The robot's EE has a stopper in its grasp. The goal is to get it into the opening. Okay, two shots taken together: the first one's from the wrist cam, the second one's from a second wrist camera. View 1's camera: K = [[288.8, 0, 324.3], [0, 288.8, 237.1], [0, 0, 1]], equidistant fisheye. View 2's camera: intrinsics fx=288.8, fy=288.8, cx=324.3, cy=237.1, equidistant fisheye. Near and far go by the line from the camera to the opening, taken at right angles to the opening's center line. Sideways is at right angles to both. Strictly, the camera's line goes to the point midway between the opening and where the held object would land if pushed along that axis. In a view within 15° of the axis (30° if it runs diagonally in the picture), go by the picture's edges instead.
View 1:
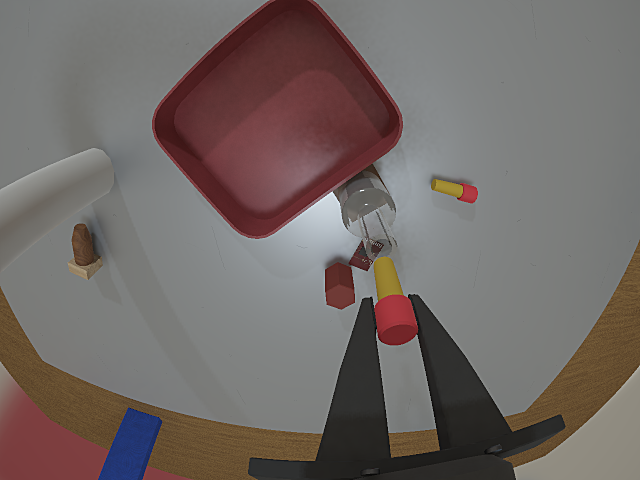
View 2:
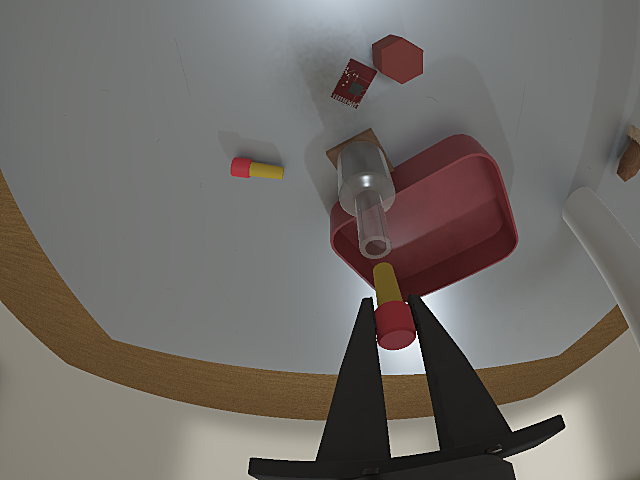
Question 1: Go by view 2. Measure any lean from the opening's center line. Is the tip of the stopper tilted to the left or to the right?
The tip is tilted to the left.

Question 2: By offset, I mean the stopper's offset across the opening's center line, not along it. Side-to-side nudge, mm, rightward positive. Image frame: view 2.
-1.9 mm

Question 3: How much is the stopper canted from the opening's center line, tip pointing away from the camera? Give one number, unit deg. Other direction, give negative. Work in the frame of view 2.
7
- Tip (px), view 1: (383, 264)
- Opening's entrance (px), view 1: (381, 248)
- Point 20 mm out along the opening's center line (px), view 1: (388, 267)
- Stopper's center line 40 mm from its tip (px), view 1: (396, 326)
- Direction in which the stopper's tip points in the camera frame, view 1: [0.01, -0.57, 0.82]
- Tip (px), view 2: (382, 270)
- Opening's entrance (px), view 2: (375, 247)
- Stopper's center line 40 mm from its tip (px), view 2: (395, 331)
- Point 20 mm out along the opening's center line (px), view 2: (379, 275)
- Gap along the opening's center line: 16.7 mm
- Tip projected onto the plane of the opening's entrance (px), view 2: (379, 247)
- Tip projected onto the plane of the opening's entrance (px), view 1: (378, 248)

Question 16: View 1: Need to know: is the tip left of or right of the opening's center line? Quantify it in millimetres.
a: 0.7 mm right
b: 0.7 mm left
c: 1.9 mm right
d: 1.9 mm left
d
